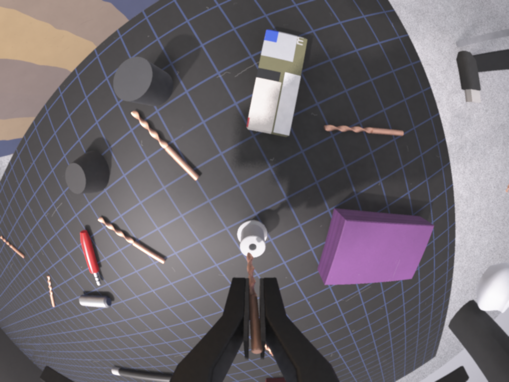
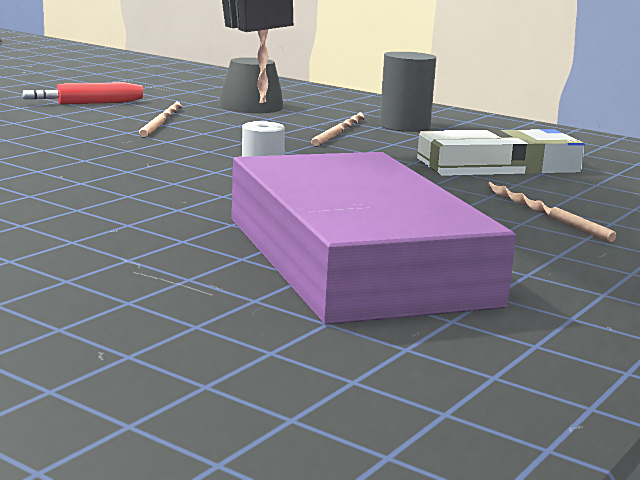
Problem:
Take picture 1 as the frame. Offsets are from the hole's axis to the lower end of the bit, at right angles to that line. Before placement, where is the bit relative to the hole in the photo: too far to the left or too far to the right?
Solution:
It's too far to the left.
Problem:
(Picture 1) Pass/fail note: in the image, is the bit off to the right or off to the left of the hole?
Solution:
Off to the left
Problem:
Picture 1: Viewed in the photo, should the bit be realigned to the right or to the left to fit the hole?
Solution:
Right
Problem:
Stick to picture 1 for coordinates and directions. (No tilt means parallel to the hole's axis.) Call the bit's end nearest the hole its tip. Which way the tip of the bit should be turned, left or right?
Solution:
It should be turned to the right.
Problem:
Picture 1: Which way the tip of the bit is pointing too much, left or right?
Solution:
It points too much to the left.
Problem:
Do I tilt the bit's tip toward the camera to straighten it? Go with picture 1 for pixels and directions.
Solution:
No.
